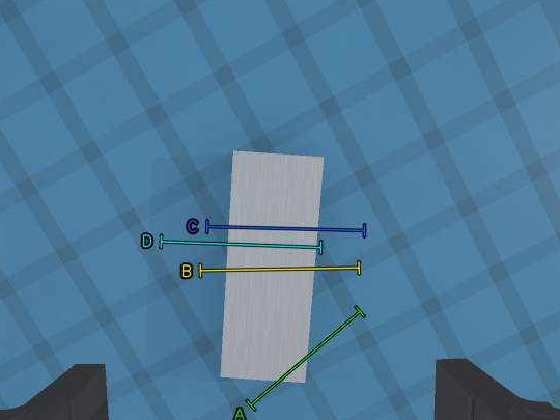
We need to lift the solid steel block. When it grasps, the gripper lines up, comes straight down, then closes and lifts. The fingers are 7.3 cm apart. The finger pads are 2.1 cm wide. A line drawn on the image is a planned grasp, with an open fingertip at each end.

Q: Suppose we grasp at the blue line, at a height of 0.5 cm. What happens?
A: It's held firmly, and lifts cleanly.
